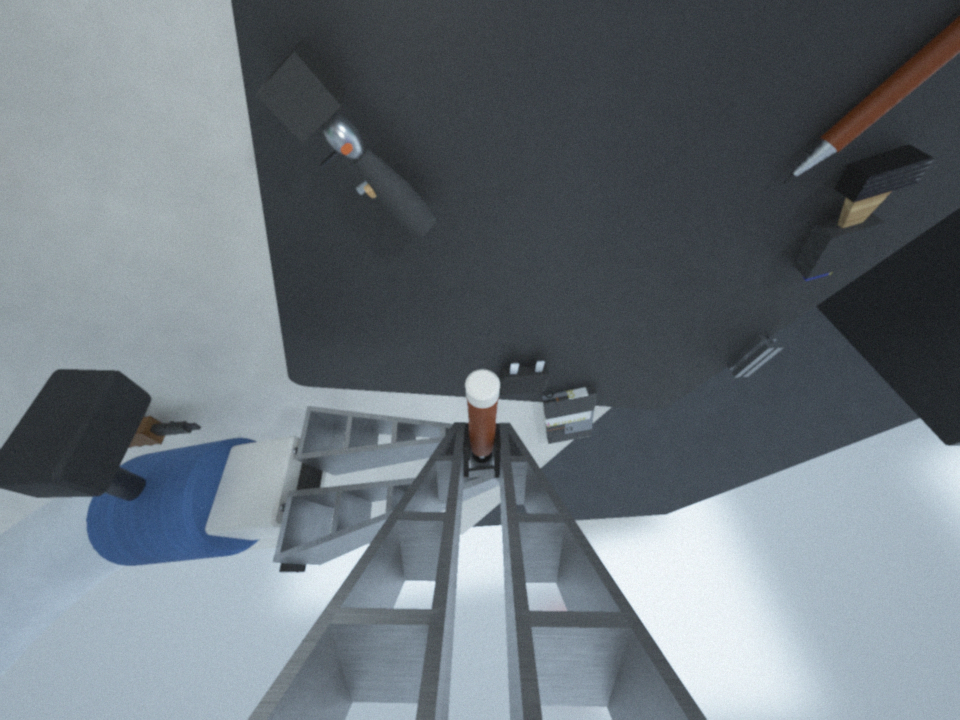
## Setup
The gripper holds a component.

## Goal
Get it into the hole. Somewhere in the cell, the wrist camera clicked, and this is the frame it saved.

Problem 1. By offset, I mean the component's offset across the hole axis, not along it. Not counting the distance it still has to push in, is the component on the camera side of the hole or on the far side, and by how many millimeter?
On the camera side, 5.0 mm.
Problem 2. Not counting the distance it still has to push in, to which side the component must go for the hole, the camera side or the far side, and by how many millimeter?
To the far side, 5.0 mm.
